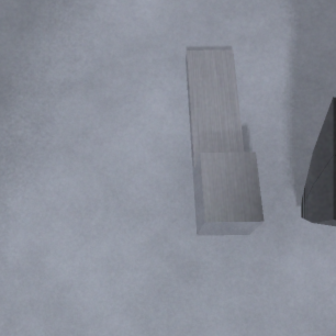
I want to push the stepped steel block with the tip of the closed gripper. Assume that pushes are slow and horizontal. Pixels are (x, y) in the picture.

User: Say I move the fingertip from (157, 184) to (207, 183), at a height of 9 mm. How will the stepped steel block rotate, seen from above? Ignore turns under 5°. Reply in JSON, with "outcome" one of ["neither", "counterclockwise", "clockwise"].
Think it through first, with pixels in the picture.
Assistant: In the picture, it goes mostly right.
The center of mass is at (221, 162).
The push's line passes below the center of mass.
Pushing right, below the center of mass, turns it counterclockwise.
Answer: {"outcome": "counterclockwise"}
